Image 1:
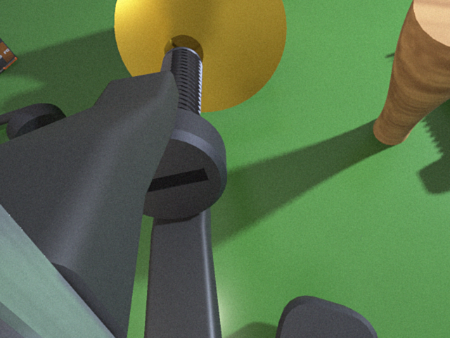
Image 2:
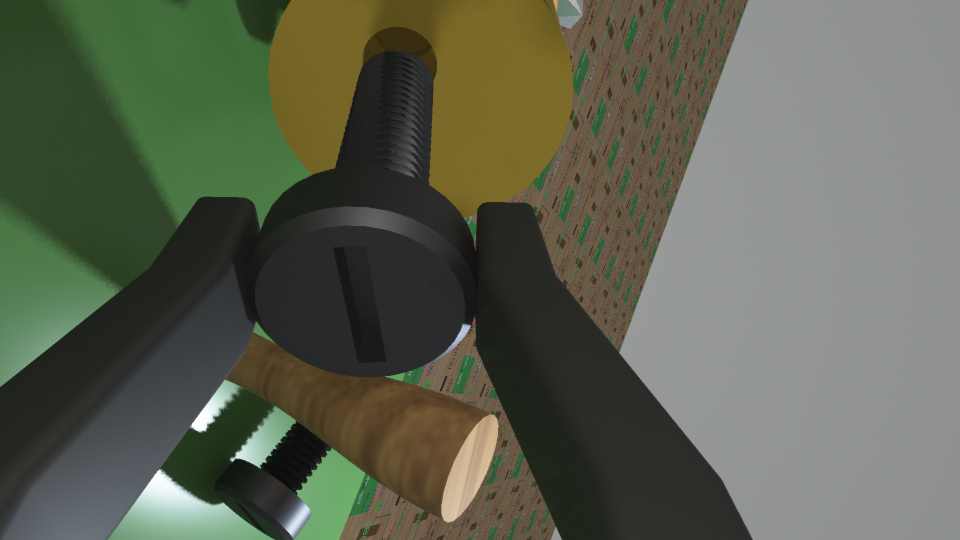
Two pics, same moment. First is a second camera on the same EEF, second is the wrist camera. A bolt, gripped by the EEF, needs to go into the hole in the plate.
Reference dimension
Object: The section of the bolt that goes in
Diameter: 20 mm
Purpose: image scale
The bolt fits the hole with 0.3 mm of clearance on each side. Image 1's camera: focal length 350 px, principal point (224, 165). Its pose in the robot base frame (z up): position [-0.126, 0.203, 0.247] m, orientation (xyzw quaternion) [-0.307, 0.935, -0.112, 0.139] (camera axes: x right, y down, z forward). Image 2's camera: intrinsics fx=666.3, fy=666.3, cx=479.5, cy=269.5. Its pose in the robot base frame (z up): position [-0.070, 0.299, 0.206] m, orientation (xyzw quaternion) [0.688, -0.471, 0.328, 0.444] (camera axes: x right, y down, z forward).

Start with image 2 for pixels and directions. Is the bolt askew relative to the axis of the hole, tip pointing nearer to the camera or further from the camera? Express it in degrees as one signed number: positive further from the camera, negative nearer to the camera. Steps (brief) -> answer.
If it were straight, the bolt would be seen about 26° from end-on
It's seen about 25° from end-on
Its tail end leans 26 - 25 = 1° nearer to the camera, so its tip points further from the camera
=> 1
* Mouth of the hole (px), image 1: (183, 54)
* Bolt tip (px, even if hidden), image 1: (182, 65)
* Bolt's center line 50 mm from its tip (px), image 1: (174, 121)
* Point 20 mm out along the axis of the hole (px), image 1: (181, 72)
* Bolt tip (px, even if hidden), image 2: (396, 85)
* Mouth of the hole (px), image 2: (399, 64)
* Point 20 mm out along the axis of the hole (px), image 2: (394, 97)
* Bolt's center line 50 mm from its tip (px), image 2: (379, 192)
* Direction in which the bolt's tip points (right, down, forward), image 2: [-0.03, -0.65, 0.76]
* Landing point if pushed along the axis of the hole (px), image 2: (399, 64)
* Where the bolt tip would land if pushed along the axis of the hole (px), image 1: (184, 54)

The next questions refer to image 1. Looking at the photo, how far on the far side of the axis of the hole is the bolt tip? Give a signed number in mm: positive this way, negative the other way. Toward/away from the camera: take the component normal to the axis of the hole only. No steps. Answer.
0.0

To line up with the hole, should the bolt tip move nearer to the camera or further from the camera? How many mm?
0.0 mm
